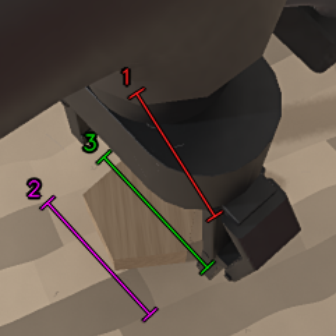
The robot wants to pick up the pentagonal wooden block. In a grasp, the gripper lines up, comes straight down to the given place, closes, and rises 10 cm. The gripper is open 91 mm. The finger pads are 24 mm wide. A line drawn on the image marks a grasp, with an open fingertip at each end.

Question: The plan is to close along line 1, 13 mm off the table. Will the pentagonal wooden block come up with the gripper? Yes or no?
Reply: No
